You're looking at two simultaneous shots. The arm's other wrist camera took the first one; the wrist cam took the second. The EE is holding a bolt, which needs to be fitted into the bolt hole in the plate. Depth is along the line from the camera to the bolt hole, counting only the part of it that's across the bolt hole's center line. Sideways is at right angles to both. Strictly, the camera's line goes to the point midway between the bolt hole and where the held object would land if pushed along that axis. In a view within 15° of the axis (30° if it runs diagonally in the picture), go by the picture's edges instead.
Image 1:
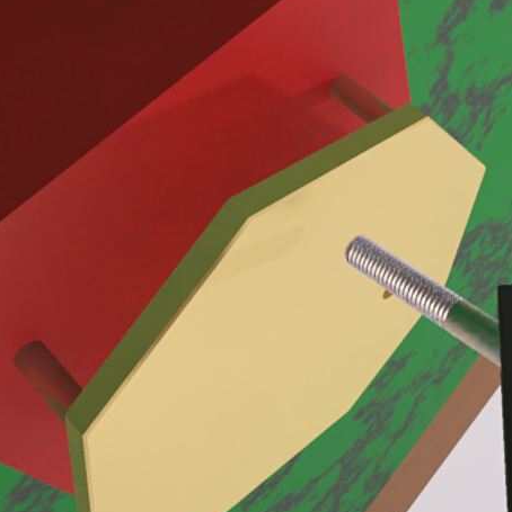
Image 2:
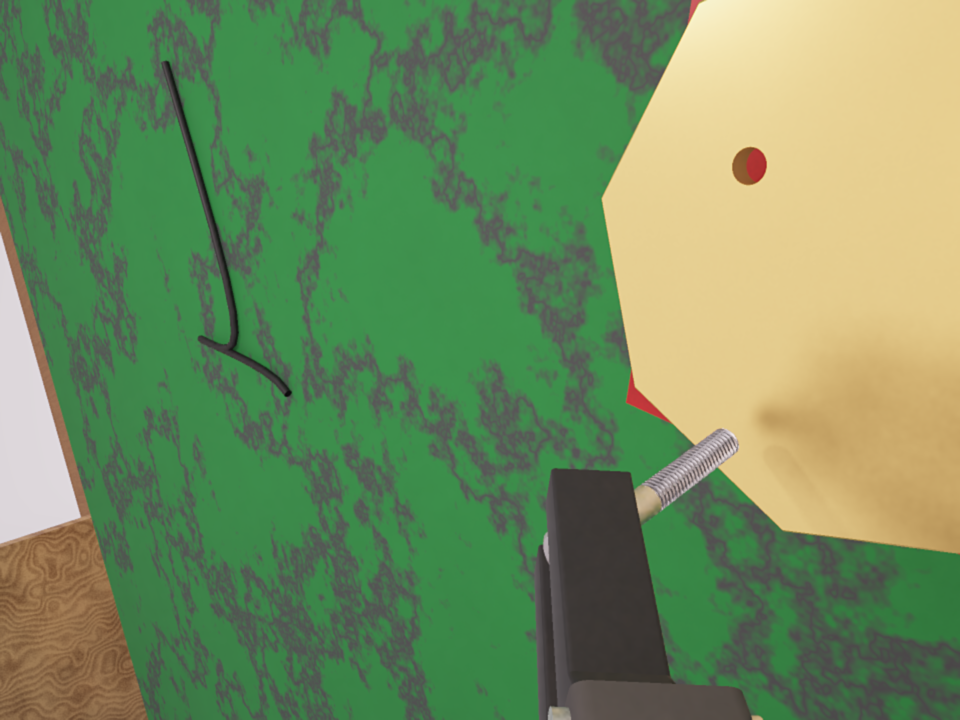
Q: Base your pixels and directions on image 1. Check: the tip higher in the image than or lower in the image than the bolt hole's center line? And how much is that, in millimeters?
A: higher, 0.7 mm

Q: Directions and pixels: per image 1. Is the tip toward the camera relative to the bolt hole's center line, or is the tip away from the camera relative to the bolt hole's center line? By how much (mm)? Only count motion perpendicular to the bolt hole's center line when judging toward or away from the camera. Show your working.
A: Image 1: tip at (355, 248), bolt hole at (393, 287)
Image 2: tip at (726, 440), bolt hole at (749, 166)
Let g be the gap along the axis, d the offset away from image 1's camera, and s the offset downward in image 1
s ≈ -0.7 mm
In image 1 it looks -8.0 mm out along the axis: 0.94 g + 0.33 d = -8.0
In image 2 it looks 43.8 mm across the axis (down is positive): -1.0 d + 0.01 s = 43.8
Solving: g = 6.9 mm, d = -43.8 mm
Answer: toward, 43.8 mm

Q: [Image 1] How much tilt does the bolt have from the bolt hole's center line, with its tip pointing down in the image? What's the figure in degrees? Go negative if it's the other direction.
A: +6

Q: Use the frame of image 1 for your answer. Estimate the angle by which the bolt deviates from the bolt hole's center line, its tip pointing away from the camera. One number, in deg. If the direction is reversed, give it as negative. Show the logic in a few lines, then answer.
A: If it were straight, the bolt would be seen about 67° from end-on
It's seen about 56° from end-on
Its rear end leans 67 - 56 = 11° toward the camera, so its tip points away from the camera
Answer: +11

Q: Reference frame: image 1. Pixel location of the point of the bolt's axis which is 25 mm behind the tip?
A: (485, 334)

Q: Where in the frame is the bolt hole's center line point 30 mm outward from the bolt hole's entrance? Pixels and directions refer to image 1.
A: (510, 388)

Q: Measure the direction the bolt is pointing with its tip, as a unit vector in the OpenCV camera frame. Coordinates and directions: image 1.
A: [-0.73, -0.40, 0.55]

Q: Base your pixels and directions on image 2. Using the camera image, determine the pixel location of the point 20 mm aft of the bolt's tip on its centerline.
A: (648, 499)

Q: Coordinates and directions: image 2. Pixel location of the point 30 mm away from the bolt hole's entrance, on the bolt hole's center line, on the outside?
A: (635, 177)

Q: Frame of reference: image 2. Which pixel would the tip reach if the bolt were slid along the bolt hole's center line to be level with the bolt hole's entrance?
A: (747, 429)

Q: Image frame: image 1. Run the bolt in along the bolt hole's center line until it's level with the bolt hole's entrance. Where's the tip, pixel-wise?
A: (323, 221)

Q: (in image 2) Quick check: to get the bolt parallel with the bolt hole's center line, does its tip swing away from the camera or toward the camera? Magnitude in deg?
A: away, 10 deg

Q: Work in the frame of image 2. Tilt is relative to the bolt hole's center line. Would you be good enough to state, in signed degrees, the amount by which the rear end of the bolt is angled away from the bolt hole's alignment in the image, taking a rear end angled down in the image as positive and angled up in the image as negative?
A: +9°

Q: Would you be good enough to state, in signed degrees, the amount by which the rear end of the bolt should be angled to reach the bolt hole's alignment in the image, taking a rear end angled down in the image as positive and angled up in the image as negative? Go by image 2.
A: -9°

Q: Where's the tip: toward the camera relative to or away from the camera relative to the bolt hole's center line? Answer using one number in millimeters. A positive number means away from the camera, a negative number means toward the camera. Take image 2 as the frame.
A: +15.6

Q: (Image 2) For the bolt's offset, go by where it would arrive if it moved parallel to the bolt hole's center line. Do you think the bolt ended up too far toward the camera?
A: No
